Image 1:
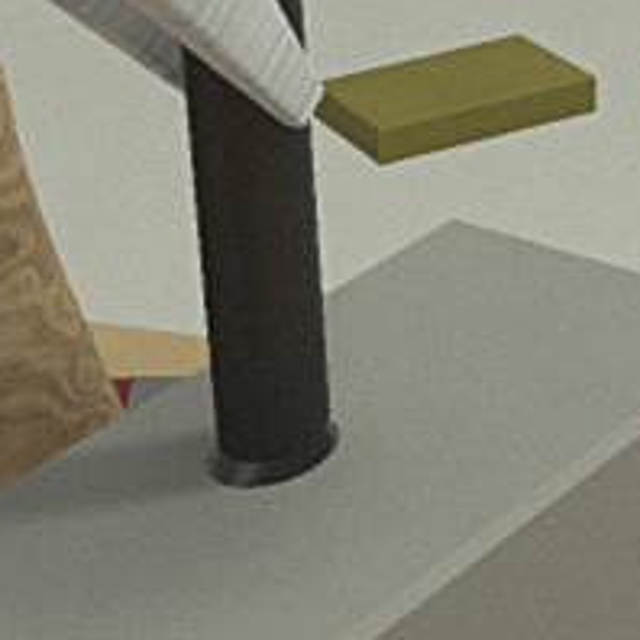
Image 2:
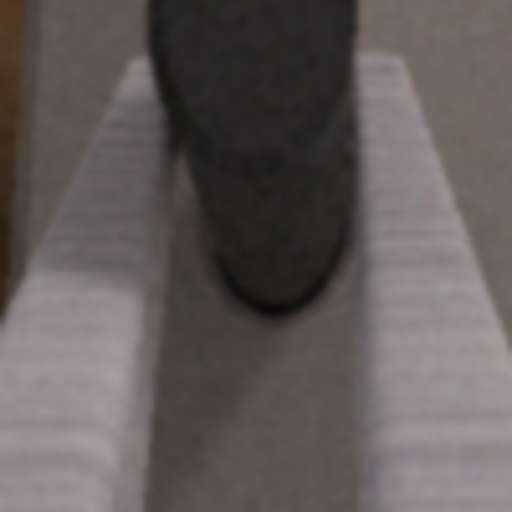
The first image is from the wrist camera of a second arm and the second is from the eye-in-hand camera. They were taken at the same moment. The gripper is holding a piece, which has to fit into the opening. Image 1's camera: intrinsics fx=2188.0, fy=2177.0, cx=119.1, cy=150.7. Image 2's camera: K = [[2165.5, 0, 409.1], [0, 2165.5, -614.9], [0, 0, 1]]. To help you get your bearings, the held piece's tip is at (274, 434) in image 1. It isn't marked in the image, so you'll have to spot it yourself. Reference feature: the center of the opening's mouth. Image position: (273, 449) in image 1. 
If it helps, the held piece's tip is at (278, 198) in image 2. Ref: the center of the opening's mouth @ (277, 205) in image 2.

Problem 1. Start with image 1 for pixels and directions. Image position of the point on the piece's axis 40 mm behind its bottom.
(249, 123)

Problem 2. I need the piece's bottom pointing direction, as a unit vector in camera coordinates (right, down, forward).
[0.10, 0.91, 0.39]

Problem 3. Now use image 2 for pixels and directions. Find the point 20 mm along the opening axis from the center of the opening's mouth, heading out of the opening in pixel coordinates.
(272, 172)

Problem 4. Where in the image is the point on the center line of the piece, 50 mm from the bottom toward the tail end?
(263, 93)

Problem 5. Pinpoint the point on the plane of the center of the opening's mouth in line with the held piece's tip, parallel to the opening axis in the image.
(278, 200)

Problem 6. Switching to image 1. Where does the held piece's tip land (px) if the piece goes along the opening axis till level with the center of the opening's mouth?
(275, 448)

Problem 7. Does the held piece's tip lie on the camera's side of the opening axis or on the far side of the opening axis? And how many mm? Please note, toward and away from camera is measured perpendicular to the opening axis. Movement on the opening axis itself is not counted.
far side, 0.2 mm
